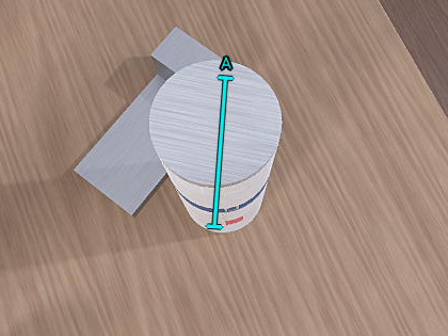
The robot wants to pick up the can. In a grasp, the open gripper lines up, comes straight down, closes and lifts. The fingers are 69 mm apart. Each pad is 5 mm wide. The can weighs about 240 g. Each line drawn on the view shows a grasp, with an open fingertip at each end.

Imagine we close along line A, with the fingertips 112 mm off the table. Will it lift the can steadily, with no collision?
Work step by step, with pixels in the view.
Open fingertips: [214, 226] and [225, 77]
Way in: clear.
The fingers overlap it by 22 mm from their tips.
Width at the pads: 53 mm
Once gripped, the pads press on it head-on.
Weight: about 240 g
Center of mass: [220, 167], 3 mm horizontally from the middle of where it's gripped
The pads can hold that.
Answer: Yes
